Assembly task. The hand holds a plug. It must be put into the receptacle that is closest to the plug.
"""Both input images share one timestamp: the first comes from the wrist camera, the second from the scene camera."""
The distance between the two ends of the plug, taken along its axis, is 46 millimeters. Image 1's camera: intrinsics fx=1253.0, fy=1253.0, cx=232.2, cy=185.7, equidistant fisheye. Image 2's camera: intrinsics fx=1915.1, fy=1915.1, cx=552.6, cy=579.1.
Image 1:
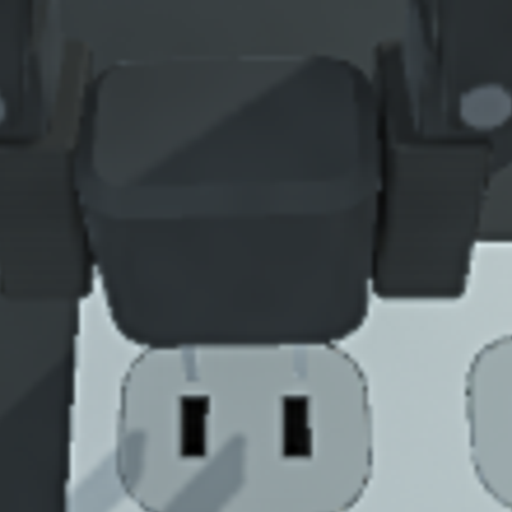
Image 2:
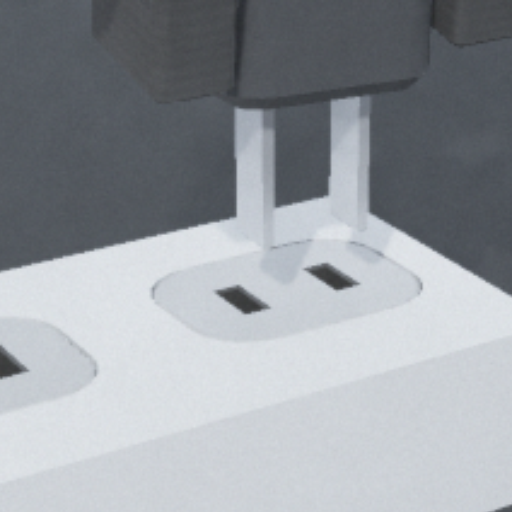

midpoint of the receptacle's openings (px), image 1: [244, 427]
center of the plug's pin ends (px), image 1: [246, 358]
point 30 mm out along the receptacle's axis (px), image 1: [247, 313]
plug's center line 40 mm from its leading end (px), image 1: [228, 159]
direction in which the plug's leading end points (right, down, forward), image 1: [0.05, 0.57, 0.82]
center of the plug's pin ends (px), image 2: [302, 232]
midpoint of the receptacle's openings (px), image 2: [287, 287]
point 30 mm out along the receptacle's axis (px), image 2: [273, 47]
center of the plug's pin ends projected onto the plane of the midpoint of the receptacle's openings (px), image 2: [306, 302]
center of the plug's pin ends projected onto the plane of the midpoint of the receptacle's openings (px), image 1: [246, 390]

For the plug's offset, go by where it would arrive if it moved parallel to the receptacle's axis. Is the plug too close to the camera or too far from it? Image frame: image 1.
Too far

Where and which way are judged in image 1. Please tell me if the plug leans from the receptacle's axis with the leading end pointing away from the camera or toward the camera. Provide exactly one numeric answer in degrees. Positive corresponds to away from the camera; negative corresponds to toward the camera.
-1.2
